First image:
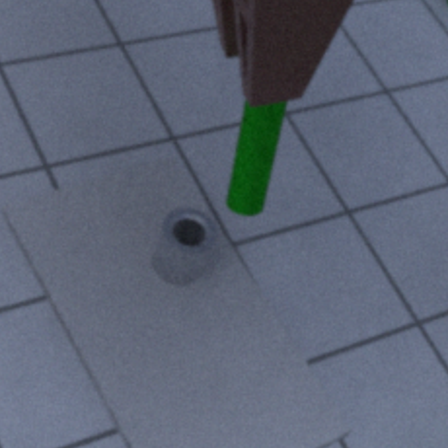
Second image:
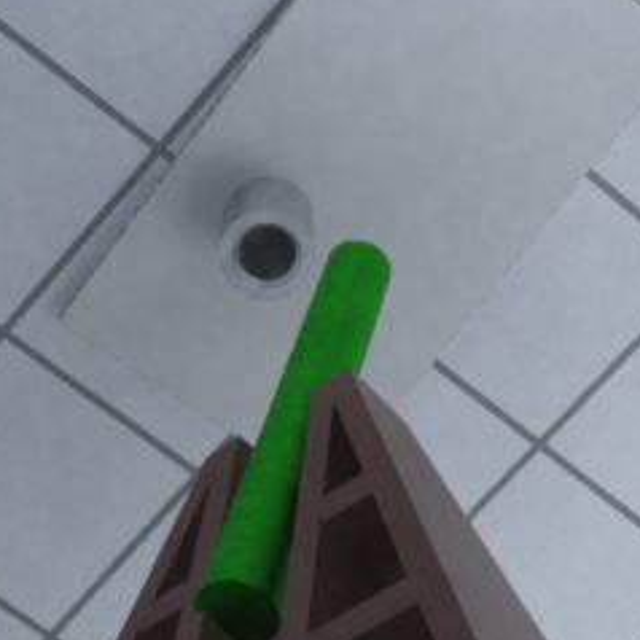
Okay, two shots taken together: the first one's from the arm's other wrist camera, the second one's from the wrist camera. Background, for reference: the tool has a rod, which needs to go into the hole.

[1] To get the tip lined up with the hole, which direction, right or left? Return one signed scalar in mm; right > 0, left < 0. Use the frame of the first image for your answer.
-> -6.9
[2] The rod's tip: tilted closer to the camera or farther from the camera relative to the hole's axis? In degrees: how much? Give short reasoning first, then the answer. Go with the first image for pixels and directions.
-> If it were straight, the rod would be seen about 41° from end-on
It's seen about 55° from end-on
Its rear end leans 55 - 41 = 14° farther from the camera, so its tip points closer to the camera
Answer: closer, 14°
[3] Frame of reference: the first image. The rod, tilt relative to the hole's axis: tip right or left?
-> right
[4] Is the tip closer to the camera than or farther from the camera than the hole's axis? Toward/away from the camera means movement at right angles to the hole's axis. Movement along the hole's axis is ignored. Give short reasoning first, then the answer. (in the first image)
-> The first image: tip at [244, 204], hole at [190, 230]
The second image: tip at [359, 268], hole at [266, 255]
Let g be the gap along the axis, d the offset away from the first image's camera, and s the offset to the right in the first image
s ≈ 6.9 mm
In the first image it looks 6.6 mm out along the axis: 0.61 g + 0.79 d - 0.03 s = 6.6
In the second image it looks 8.3 mm across the axis (right is positive): -0.99 d - 0.17 s = 8.3
Solving: g = 23.6 mm, d = -9.6 mm
Answer: closer
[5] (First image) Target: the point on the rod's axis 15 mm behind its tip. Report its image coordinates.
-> [262, 119]
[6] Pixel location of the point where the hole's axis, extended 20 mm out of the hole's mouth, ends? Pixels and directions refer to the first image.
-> [216, 159]
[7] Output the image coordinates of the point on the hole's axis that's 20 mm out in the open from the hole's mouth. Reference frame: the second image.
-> [262, 334]
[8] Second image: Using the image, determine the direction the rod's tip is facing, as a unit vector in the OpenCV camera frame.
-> [0.19, -0.45, 0.87]
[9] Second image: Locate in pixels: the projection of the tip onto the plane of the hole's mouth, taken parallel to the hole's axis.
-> [350, 184]
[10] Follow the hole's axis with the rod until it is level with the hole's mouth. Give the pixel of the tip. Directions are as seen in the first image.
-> [209, 284]
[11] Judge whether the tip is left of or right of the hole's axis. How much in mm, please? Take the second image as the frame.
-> right, 8.9 mm
